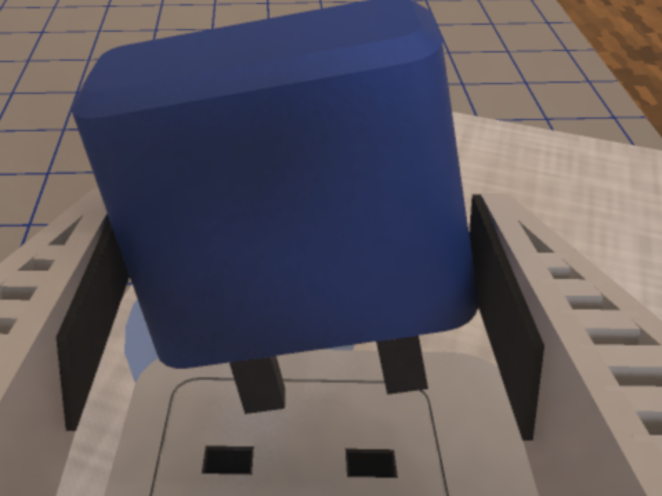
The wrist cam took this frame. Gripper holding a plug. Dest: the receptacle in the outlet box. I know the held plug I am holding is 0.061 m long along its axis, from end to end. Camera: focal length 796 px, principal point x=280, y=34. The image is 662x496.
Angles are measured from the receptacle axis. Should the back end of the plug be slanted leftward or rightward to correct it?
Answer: It should be slanted rightward.

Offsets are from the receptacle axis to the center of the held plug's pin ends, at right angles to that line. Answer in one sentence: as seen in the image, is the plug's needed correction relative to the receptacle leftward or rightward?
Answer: Its needed correction is leftward.

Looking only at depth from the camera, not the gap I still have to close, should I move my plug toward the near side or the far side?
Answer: Toward the near side.

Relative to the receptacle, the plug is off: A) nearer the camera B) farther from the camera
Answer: B

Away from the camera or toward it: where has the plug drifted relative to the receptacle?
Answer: Away from it

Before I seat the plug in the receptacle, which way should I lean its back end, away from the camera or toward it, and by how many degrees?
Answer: Away from the camera, by 6 degrees.

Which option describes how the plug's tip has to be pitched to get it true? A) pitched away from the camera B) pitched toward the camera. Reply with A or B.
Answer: B

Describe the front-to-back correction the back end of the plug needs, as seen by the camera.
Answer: Leaning away from the camera
